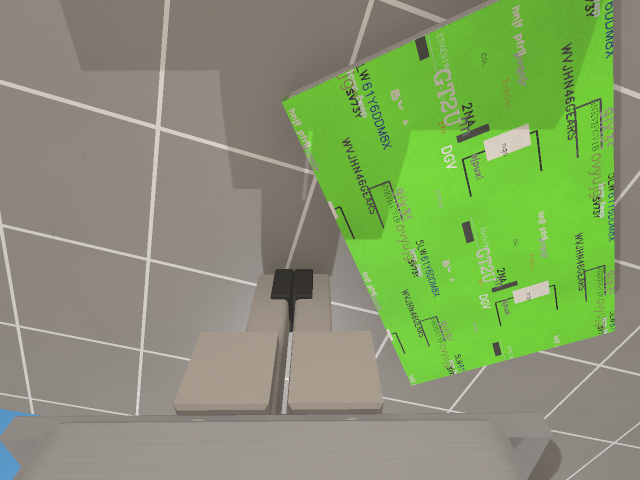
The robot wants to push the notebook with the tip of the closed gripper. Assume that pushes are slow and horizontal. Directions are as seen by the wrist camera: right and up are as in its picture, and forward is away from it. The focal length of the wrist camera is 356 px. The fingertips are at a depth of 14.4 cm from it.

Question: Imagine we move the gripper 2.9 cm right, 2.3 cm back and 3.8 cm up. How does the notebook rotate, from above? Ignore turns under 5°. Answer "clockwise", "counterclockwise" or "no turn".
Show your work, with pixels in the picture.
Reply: The push goes from [294, 286] to [374, 183].
In the picture, it goes mostly up.
The center of mass is at [473, 229].
The push's line passes left of the center of mass.
Pushing up, left of the center of mass, turns it clockwise.
Answer: clockwise

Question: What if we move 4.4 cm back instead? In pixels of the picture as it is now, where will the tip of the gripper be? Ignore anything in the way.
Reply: [284, 307]

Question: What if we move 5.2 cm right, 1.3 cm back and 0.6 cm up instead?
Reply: [434, 274]
